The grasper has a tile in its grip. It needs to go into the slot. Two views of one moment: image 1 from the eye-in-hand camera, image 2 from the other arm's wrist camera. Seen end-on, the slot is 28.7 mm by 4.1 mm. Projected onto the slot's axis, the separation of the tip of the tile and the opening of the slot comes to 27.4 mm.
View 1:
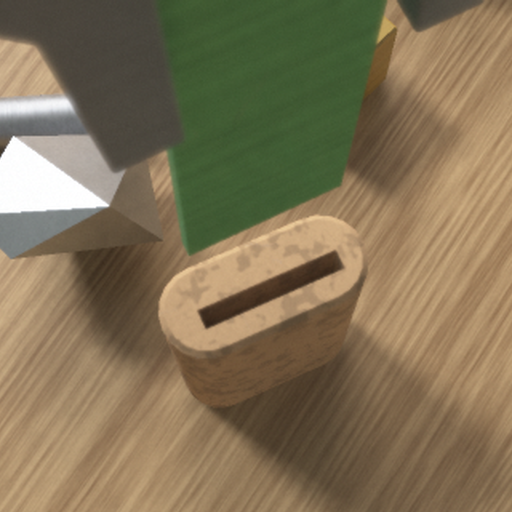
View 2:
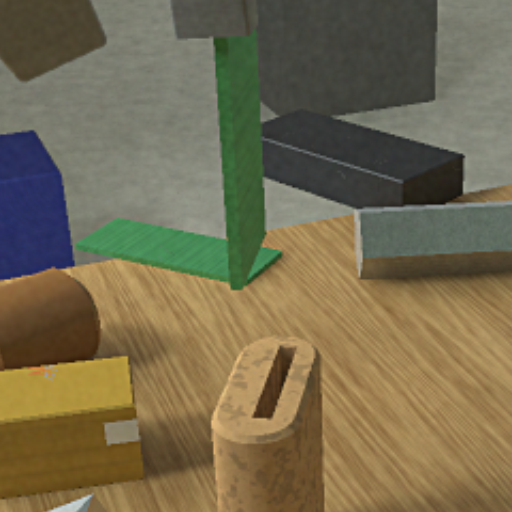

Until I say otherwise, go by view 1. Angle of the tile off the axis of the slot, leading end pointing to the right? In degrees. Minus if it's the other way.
-1

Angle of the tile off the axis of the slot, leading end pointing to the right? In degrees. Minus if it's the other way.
-1
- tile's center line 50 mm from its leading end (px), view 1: (273, 33)

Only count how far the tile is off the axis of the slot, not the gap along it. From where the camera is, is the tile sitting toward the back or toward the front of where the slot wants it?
back

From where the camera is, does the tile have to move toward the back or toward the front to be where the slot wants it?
front

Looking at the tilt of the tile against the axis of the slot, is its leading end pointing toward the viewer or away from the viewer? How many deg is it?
toward, 1°
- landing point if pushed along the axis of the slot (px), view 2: (256, 378)
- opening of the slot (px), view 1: (271, 289)
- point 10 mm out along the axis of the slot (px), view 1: (271, 272)
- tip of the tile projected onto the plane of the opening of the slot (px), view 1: (262, 268)
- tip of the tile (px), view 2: (249, 260)
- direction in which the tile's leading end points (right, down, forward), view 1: [-0.05, 0.16, 0.99]
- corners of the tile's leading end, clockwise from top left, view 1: (182, 243), (334, 173), (340, 186), (189, 256)
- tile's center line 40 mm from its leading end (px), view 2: (237, 58)
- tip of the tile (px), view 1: (262, 214)
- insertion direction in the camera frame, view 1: [-0.02, 0.14, 0.99]
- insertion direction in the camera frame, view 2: [0.02, 0.87, 0.50]
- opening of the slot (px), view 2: (275, 380)

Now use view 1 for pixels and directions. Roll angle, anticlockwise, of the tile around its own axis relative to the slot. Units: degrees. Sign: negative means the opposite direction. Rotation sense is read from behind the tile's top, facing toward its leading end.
2
